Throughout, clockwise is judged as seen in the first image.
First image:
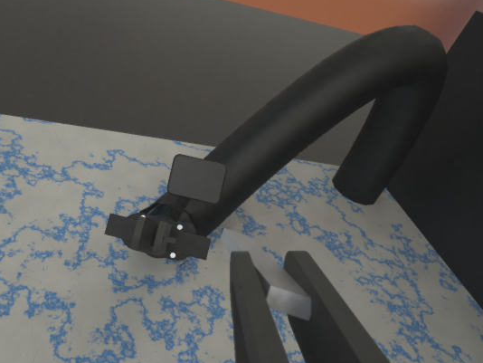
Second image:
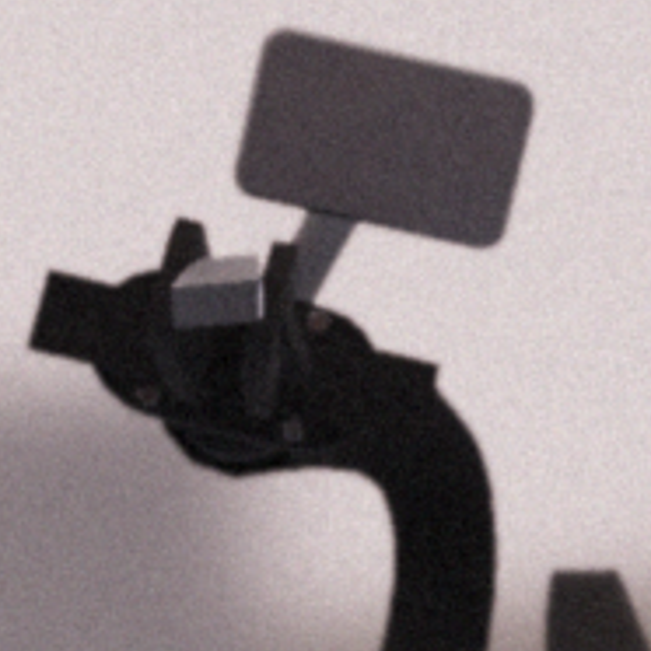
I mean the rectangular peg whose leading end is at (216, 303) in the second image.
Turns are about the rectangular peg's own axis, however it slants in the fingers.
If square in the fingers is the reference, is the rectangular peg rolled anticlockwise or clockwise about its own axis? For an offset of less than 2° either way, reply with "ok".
Clockwise
